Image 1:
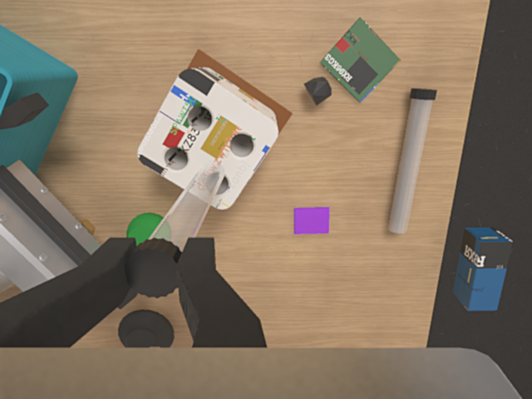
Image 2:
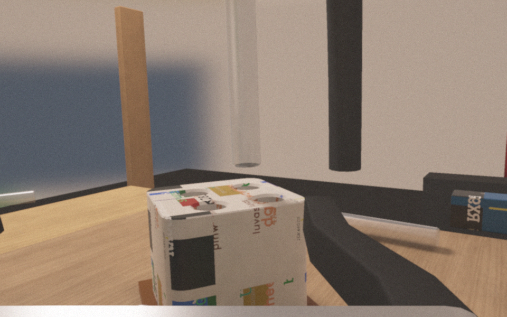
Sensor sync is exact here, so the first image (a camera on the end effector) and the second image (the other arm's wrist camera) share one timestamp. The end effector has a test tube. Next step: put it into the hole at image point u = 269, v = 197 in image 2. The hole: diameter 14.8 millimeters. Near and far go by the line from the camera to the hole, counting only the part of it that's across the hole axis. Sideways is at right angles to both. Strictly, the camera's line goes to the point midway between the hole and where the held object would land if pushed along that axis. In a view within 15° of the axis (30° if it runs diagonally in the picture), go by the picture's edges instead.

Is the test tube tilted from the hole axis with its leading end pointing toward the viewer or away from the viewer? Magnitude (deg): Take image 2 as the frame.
2° away
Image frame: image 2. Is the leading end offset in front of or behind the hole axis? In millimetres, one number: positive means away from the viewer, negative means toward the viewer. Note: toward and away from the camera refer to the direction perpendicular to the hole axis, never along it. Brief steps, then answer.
Image 2: leading end at (246, 165), hole at (269, 197)
Image 1: leading end at (212, 171), hole at (216, 184)
Let g be the gap along the axis, d the offset away from image 2's camera, and s the offset to the right in image 2
s ≈ -10.5 mm
In image 2 it looks 16.2 mm out along the axis: 0.97 g + 0.24 d + 0.01 s = 16.2
In image 1 it looks -6.3 mm out along the axis: 0.33 g - 0.79 d + 0.52 s = -6.3
Solving: g = 15.0 mm, d = 7.3 mm
So: 7.3
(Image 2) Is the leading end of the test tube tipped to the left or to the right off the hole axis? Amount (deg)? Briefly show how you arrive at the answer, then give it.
Leading end at (246, 165)
50 mm back along its center line: (242, 60)
If it were straight, that would be at (243, 61)
The difference has a component of 1.1 px to the left
At about 2.11 px/mm, that's 1.1 / 2.11 = 0.5 mm
Its tail end leans asin(0.5 / 50) = 1° that way, so its leading end points to the right
So: 1° right
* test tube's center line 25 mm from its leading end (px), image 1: (204, 184)
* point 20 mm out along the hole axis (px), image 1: (212, 195)
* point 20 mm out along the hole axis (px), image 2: (268, 156)
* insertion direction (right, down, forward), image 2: [0.03, 0.99, 0.14]
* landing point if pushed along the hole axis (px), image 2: (247, 194)
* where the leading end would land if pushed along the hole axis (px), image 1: (216, 164)
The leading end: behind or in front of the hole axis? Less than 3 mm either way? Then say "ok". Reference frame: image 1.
in front
